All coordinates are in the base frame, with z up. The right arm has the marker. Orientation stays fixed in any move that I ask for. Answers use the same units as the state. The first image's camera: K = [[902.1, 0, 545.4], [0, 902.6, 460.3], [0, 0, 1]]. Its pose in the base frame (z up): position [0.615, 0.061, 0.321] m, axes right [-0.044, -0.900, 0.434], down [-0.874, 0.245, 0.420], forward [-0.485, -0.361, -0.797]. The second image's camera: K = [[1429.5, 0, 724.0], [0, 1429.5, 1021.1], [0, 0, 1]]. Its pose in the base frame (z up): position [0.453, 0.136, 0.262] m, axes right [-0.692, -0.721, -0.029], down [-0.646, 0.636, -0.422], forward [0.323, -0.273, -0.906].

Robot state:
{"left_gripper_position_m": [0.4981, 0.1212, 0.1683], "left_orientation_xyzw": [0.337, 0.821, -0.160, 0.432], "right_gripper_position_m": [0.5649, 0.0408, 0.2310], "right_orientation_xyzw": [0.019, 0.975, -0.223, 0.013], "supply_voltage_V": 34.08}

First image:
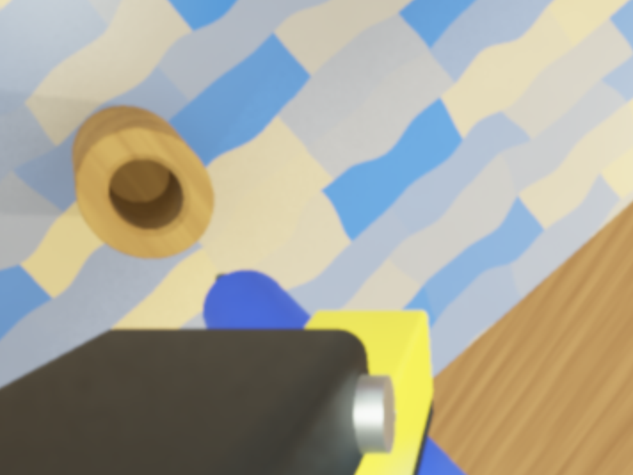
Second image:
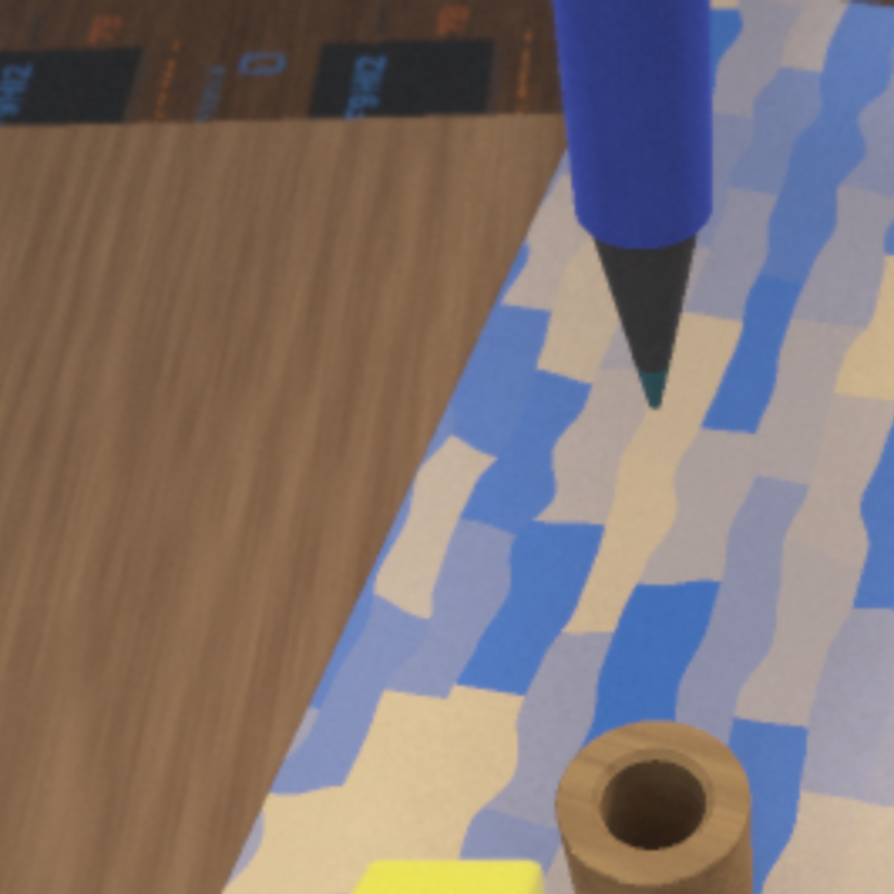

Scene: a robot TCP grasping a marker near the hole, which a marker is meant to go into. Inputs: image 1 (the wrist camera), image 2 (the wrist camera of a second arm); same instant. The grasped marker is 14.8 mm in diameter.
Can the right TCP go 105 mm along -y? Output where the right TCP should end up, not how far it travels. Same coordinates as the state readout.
[0.5649, -0.0642, 0.2310]
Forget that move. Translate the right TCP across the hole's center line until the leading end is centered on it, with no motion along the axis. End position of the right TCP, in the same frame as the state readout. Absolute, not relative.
[0.5667, 0.0476, 0.2310]
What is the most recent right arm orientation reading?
[0.019, 0.975, -0.223, 0.013]
